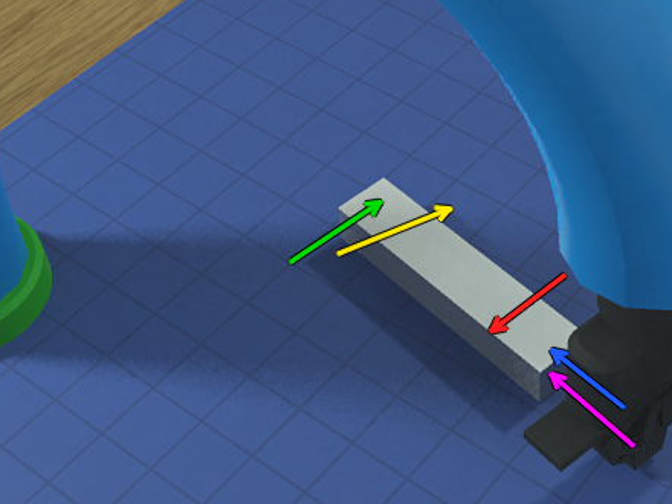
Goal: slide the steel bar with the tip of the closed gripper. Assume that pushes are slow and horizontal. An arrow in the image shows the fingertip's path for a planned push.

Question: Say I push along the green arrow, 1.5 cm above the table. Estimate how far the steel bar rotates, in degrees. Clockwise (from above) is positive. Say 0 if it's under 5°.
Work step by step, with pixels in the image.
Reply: The push goes from [291, 261] to [379, 202].
In the image, it goes mostly right.
The center of mass is at [457, 284]. Projected to the push's height, it's at [457, 279].
The push's line passes above the center of mass.
Pushing right, above the center of mass, turns it clockwise.
Answer: 23
